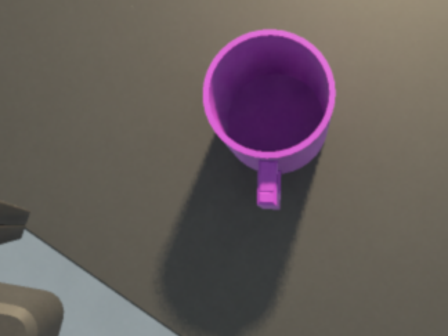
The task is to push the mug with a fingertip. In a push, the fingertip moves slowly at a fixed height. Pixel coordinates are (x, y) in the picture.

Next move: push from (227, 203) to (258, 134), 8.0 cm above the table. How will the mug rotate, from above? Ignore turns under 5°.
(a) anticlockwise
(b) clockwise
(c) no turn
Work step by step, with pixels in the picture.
In the picture, it goes mostly up.
The center of mass is at (273, 118). Projected to the push's height, it's at (270, 107).
The push's line passes through the center of mass.
Pushing up, through the center of mass, slides it with almost no turn.
Answer: c
